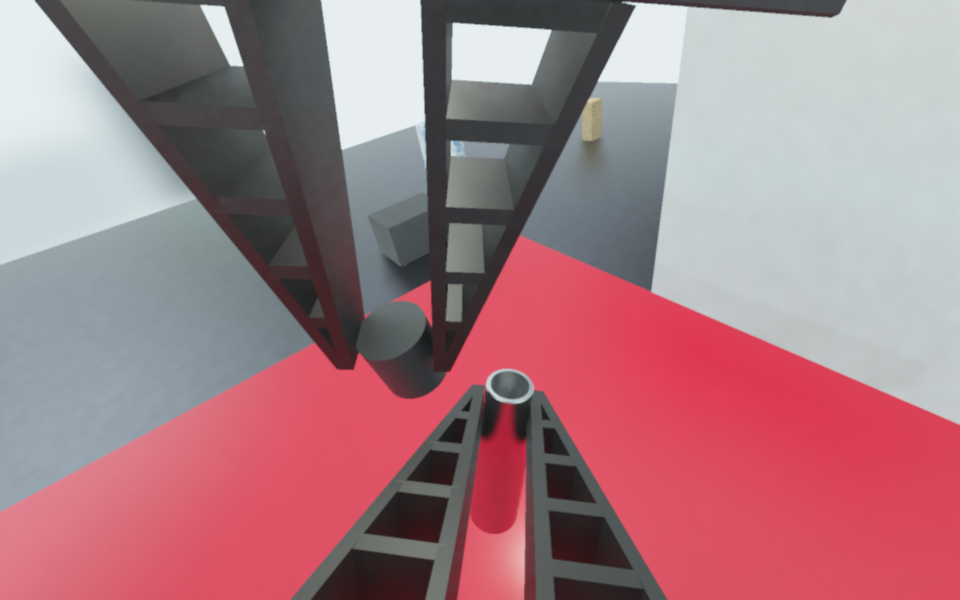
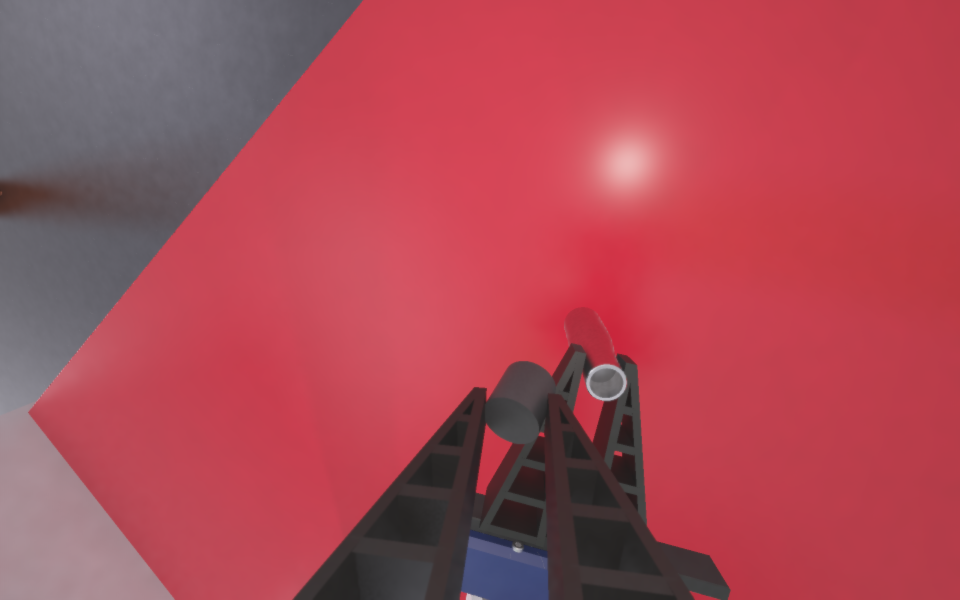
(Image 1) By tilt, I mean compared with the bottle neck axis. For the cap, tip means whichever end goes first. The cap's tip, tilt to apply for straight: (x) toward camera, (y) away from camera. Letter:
x

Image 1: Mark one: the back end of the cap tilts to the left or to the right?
left

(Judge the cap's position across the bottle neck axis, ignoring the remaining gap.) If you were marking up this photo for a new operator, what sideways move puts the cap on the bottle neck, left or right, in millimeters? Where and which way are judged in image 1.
Right, 28.5 mm

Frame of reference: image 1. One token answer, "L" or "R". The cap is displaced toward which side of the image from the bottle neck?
L

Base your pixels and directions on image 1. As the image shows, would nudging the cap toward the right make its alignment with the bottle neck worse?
No
